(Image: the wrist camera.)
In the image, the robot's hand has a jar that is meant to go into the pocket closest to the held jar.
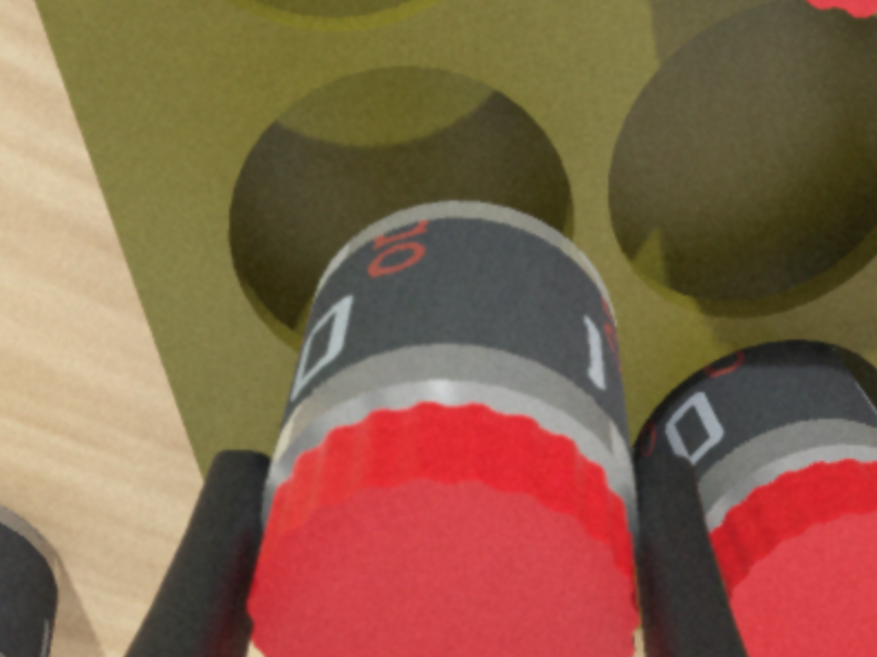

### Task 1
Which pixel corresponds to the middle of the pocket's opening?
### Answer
(405, 237)
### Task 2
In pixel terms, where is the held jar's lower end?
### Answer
(464, 334)
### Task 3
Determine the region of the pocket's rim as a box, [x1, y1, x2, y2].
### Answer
[229, 66, 573, 381]
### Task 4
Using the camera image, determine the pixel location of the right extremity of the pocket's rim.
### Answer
(572, 197)
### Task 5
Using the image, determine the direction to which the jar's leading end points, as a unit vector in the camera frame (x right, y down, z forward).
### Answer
[0.00, -0.63, 0.78]
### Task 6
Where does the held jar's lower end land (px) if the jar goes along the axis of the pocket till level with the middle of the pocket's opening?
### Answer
(446, 267)
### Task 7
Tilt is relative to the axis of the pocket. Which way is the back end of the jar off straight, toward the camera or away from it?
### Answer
Toward the camera, by 2°.
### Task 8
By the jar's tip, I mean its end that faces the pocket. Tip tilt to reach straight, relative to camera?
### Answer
2° toward the camera.
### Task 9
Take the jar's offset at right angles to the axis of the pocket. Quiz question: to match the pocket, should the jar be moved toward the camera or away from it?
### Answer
Toward it
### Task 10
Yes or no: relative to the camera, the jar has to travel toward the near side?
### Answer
Yes
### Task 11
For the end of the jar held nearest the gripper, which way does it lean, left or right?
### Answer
left
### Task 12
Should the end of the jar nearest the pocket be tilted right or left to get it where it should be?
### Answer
left
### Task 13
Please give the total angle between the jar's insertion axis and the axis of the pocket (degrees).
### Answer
10
